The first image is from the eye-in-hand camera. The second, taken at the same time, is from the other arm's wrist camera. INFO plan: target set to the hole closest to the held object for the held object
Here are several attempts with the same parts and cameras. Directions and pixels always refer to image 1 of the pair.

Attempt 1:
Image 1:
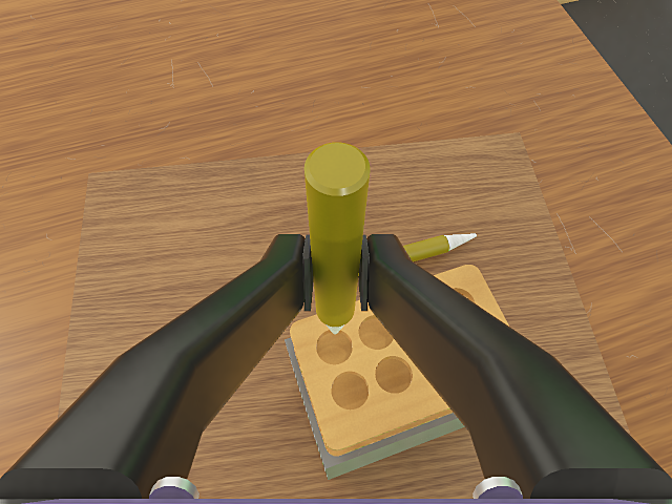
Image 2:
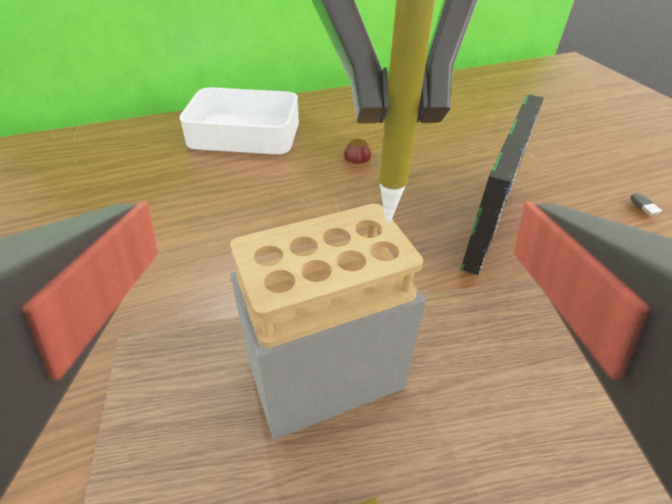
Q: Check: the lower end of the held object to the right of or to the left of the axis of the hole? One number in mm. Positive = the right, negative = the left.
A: 0.3
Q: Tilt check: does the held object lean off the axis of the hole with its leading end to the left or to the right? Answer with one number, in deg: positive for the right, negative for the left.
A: -0.2
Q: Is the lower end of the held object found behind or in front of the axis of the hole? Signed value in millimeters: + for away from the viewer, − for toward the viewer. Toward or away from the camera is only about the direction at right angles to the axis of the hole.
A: 0.2
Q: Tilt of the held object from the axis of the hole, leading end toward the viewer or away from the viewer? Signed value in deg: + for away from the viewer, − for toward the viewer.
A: -0.1

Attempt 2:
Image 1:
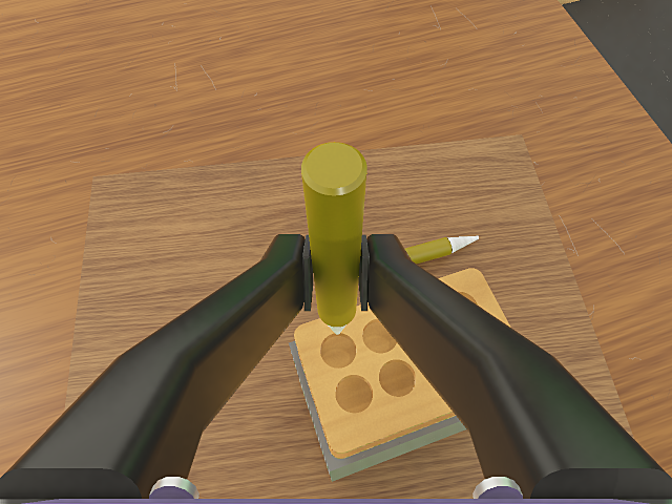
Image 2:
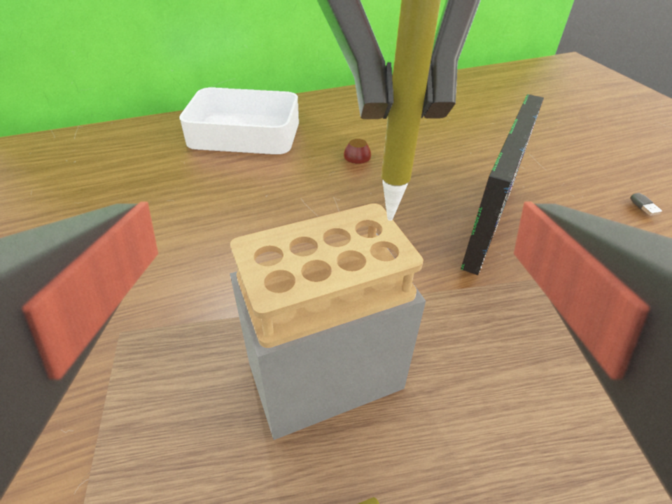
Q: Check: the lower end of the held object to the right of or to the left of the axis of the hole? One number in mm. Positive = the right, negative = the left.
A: -0.4
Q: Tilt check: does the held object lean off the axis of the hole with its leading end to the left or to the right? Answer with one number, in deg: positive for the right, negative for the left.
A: 0.4
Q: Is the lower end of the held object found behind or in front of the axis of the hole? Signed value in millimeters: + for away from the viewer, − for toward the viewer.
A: 0.9
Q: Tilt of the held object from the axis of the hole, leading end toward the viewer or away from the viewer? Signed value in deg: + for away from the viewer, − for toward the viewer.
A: -0.2

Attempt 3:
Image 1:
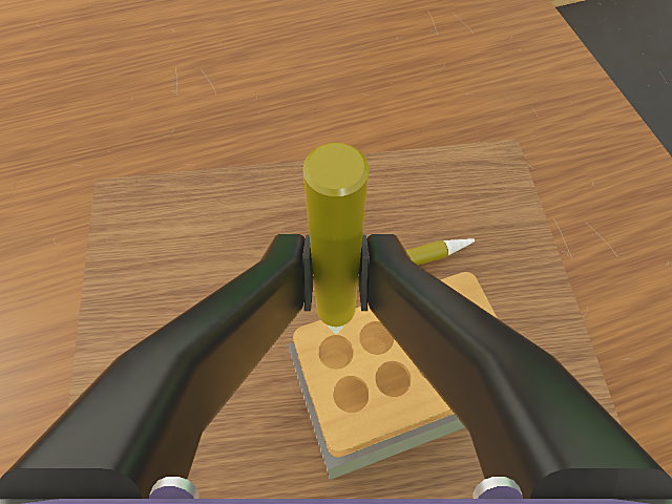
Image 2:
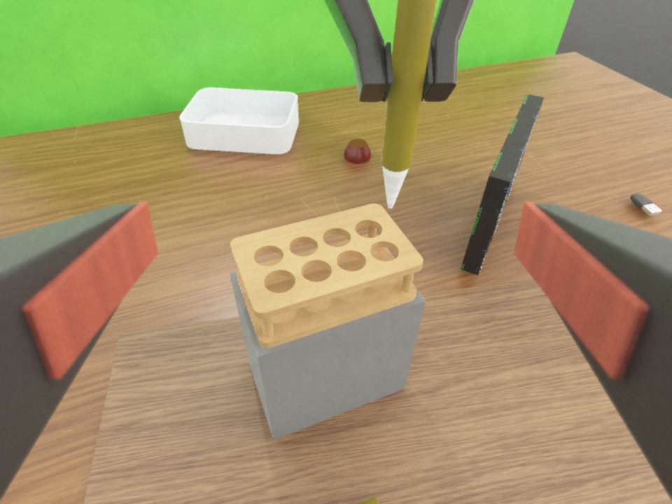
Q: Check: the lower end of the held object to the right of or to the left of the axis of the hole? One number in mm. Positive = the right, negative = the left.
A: 0.0
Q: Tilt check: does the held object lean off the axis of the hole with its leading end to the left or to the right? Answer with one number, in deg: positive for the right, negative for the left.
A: 0.0
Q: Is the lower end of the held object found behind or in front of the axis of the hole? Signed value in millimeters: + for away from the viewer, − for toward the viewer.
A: 0.0
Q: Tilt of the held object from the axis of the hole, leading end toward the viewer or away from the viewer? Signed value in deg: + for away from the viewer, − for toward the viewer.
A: 0.0
